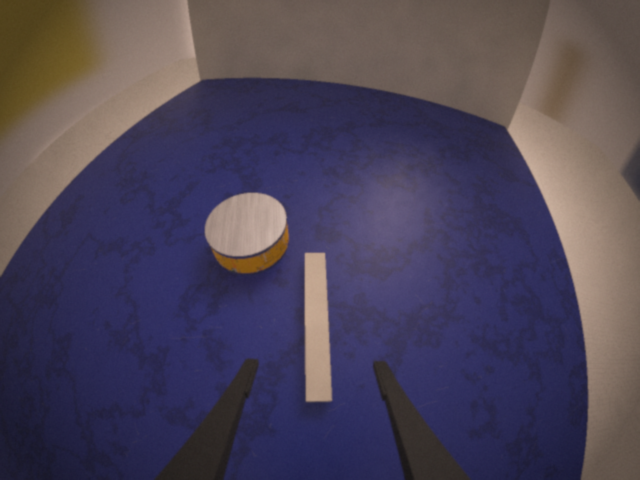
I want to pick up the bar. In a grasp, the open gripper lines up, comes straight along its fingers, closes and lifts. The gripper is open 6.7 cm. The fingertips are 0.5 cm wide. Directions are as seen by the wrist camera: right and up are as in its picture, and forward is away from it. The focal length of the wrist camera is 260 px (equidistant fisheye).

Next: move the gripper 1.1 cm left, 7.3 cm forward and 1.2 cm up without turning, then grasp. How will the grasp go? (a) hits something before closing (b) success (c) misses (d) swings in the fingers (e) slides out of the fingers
c

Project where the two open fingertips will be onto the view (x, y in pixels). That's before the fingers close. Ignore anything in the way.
[264, 309] and [344, 312]

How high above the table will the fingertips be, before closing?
2.2 cm

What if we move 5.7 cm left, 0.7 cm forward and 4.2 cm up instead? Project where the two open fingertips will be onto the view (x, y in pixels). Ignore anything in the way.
[173, 286] and [274, 293]

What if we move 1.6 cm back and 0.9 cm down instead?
[253, 388] and [377, 390]

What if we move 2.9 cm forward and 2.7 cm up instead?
[266, 306] and [366, 308]
